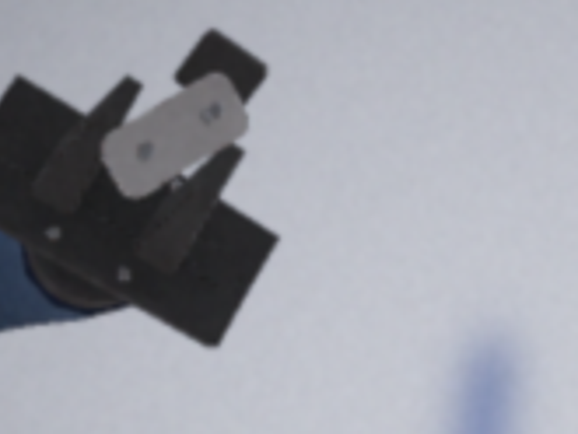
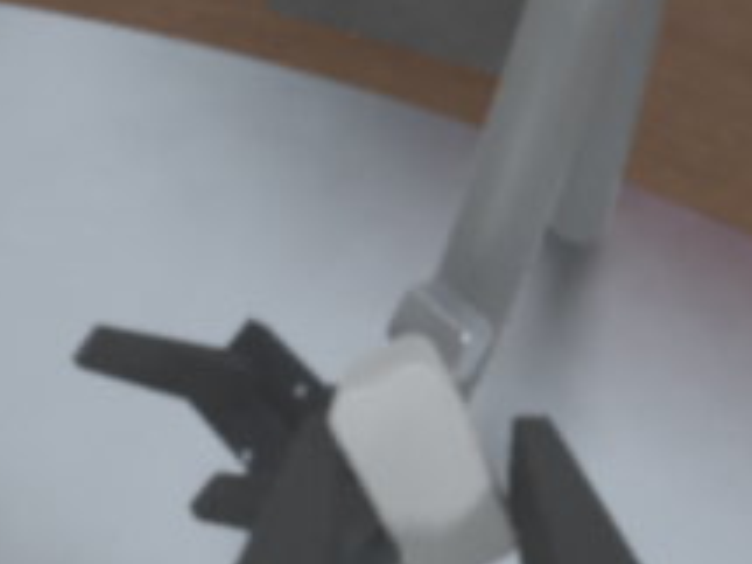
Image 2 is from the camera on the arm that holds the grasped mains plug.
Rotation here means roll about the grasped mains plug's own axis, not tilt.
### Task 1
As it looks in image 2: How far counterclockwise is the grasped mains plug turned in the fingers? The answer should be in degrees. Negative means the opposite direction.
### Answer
27
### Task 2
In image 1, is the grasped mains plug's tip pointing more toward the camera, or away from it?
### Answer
Toward
